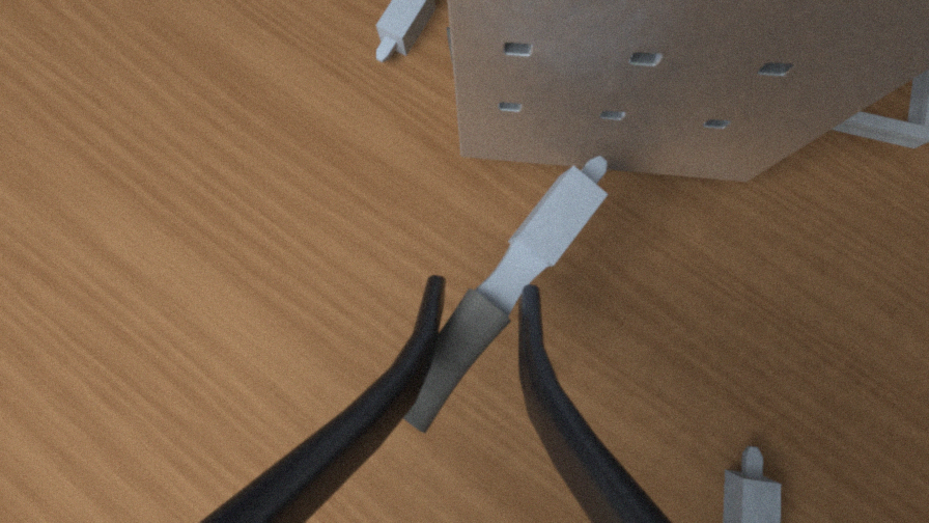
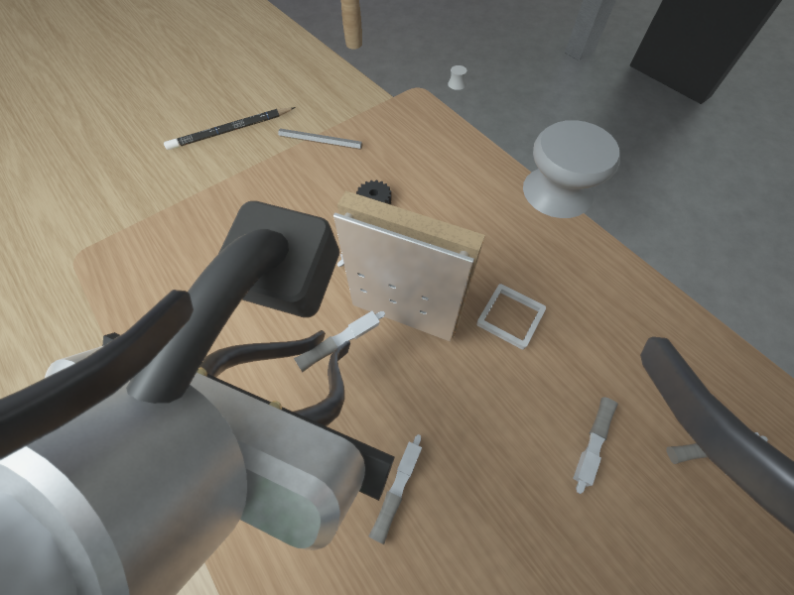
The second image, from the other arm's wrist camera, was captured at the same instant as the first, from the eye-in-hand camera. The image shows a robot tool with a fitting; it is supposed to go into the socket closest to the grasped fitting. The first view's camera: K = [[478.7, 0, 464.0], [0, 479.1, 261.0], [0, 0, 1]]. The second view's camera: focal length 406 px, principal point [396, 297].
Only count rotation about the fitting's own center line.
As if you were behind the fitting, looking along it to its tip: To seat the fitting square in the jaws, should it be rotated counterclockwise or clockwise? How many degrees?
counterclockwise, 12 degrees
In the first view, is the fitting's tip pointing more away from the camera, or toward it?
away
